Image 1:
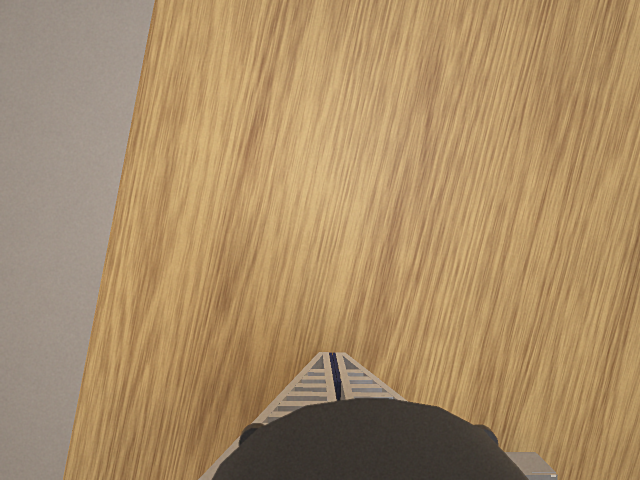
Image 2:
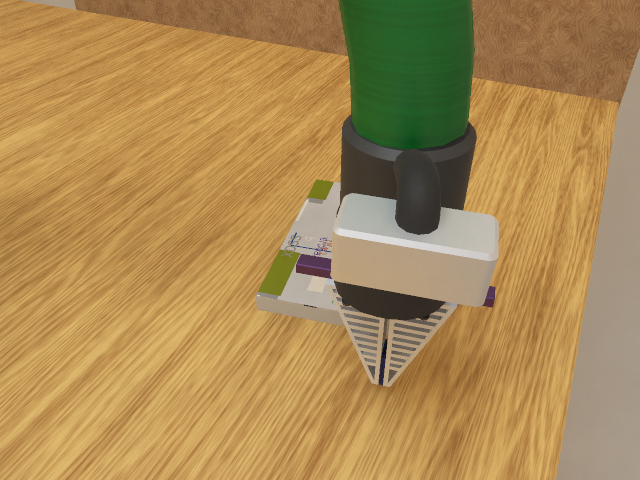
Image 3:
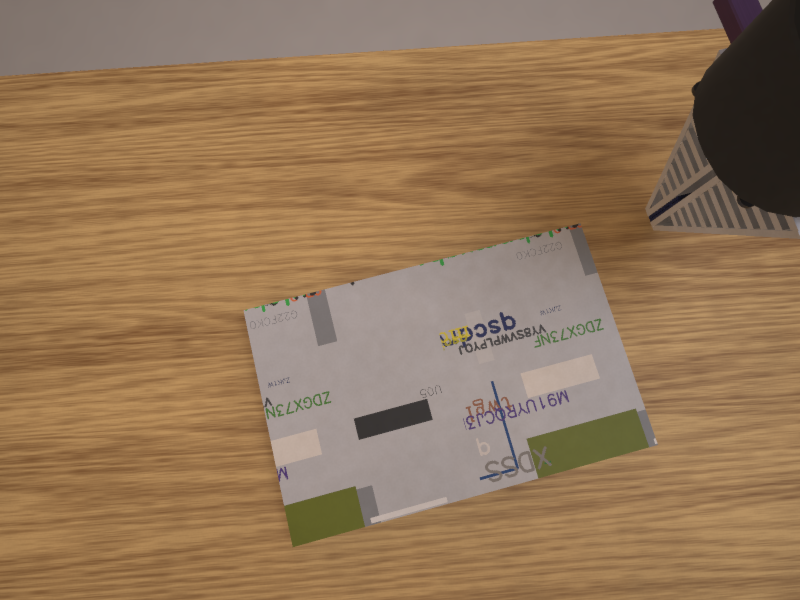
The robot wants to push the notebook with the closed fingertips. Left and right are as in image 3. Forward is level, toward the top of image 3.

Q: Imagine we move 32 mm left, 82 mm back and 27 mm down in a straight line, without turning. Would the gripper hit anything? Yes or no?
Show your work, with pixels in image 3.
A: Path of the gripper's tip: [663, 215] to [579, 410]
Height above the table: 7 mm to -19 mm
After 27 mm, a finger hits the table at [653, 272].
Answer: Yes
